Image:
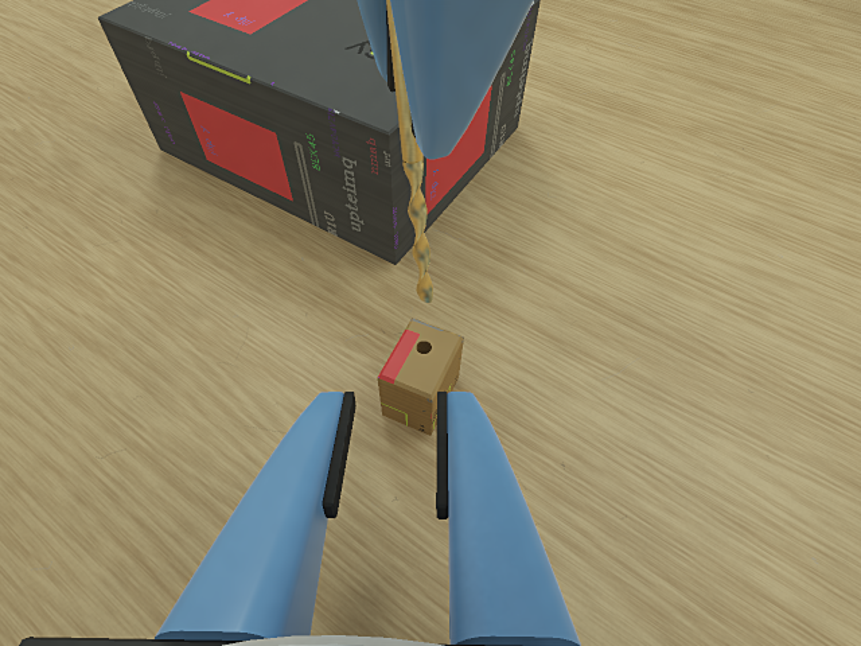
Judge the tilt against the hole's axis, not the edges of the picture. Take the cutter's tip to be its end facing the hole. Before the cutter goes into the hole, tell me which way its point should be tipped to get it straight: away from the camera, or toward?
Away
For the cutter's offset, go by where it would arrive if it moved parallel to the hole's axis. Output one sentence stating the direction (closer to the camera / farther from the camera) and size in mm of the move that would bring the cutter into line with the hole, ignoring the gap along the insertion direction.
Move it 0.9 mm farther from the camera.
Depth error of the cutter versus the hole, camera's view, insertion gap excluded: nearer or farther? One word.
nearer
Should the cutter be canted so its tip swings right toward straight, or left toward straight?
Left
